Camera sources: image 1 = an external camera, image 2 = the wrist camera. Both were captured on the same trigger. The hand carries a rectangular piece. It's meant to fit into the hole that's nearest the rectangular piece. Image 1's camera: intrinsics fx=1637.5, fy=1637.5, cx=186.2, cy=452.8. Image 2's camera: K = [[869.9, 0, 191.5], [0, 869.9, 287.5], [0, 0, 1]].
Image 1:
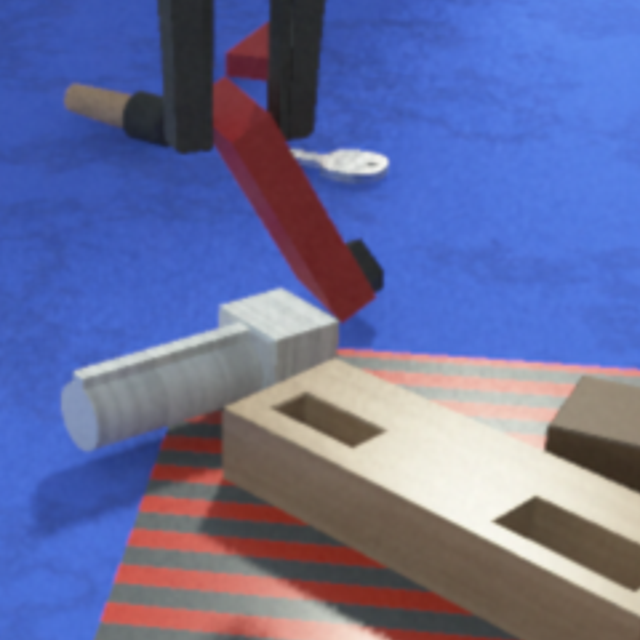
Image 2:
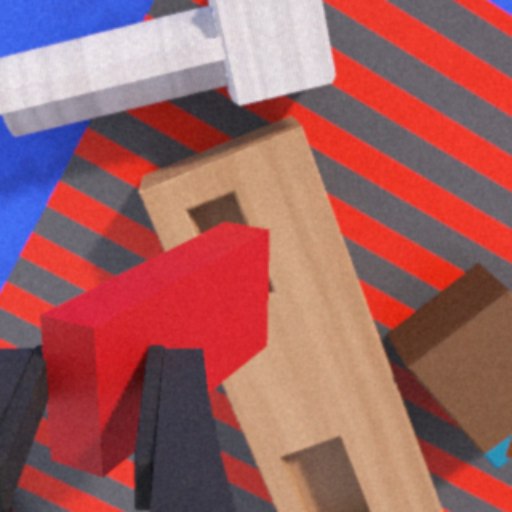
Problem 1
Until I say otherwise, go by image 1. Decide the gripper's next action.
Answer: Tilt the rectangular piece's back end 27° to the right and 18° away from the viewer, pivoting on its leading end. Turn it 22° anticlockwise, as seen from its back end. Move the rectangular piece 0.0027 m toward the viewer. Then guide it straight in.
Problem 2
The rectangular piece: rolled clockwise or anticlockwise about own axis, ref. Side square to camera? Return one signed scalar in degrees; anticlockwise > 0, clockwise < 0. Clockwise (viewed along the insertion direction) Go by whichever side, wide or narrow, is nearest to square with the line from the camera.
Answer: 9
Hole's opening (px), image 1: (328, 418)
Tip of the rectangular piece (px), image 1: (335, 288)
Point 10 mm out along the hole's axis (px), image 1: (330, 375)
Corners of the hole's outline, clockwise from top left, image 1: (272, 407), (305, 392), (385, 430), (352, 447)
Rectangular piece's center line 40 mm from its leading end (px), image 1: (245, 138)
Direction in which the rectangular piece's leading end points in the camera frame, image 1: [0.47, 0.63, 0.62]
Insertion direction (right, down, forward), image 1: [0.00, 0.87, 0.50]
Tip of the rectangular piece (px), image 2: (246, 284)
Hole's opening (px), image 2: (230, 252)
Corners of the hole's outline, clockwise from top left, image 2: (186, 211), (233, 192), (273, 292), (227, 310)
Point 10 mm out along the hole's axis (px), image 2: (233, 267)
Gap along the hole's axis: 0.0283 m
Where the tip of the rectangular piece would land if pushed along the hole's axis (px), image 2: (237, 241)
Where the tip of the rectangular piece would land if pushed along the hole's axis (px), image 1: (329, 412)
